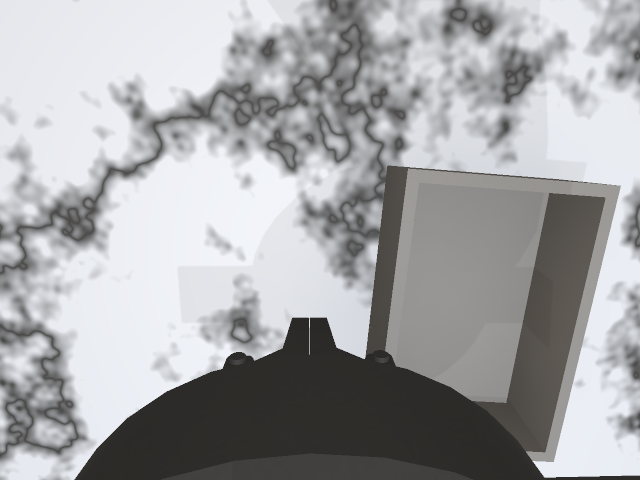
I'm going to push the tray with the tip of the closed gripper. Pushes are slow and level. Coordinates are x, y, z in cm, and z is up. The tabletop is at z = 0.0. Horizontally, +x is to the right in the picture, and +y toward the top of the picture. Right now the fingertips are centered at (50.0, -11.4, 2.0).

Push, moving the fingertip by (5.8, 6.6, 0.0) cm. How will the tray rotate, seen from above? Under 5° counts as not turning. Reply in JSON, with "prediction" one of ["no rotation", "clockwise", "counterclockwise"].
{"prediction": "clockwise"}

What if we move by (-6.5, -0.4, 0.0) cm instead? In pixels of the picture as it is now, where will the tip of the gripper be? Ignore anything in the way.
(134, 354)

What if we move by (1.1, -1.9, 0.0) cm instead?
(339, 388)

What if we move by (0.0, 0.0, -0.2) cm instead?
(308, 341)

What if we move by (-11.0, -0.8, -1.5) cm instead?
(38, 348)

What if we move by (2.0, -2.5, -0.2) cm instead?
(360, 397)
